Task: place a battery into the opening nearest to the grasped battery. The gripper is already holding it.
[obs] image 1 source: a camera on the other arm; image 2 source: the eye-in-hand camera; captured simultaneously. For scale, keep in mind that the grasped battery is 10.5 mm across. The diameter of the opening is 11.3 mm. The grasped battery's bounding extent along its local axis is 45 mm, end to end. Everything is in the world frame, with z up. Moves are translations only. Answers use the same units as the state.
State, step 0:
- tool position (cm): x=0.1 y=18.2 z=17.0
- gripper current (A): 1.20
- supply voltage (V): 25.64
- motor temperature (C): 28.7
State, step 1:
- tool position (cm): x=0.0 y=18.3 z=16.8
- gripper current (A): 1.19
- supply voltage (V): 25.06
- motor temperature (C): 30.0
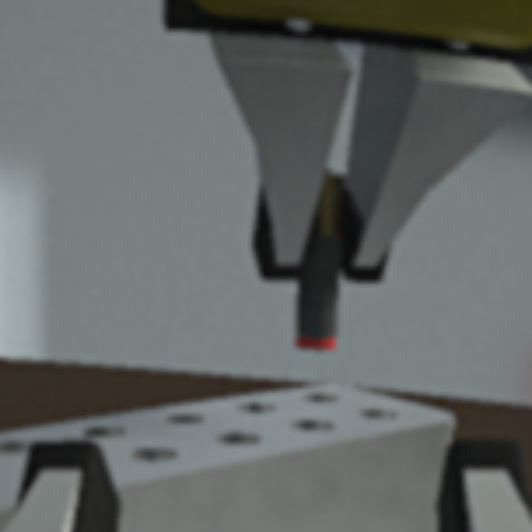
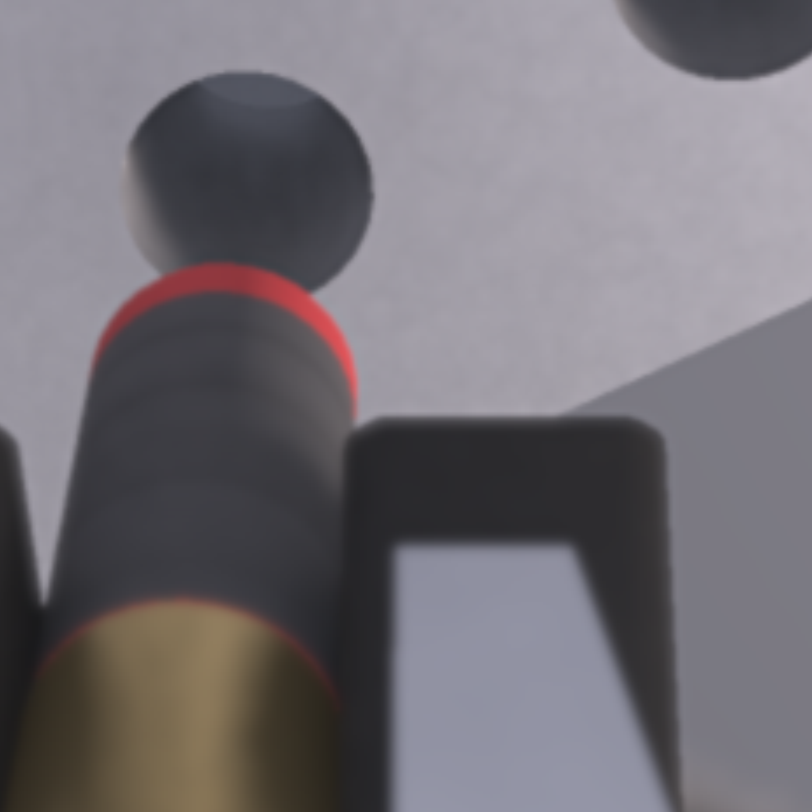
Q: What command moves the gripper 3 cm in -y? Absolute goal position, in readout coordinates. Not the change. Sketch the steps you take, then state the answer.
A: Now at x=0.0 y=18.3 z=16.8
Move by x=0.0 y=-3.0 z=0.0
x: 0.0 + 0.0 = 0.0
y: 18.3 - 3.0 = 15.3
z: 16.8 + 0.0 = 16.8
Final answer: x=0.0 y=15.3 z=16.8
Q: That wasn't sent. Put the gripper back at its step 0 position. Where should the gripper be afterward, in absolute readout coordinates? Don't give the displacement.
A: x=0.1 y=18.2 z=17.0
